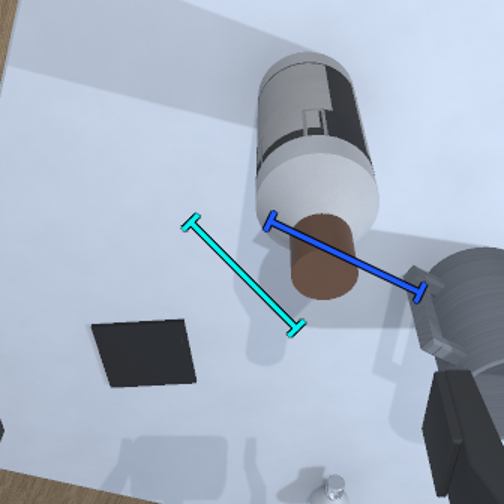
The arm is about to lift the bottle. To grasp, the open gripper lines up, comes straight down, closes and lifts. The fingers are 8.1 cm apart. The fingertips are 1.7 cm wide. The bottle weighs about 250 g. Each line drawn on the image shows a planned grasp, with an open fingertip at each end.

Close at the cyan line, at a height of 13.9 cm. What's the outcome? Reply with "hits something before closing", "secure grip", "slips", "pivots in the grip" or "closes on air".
closes on air
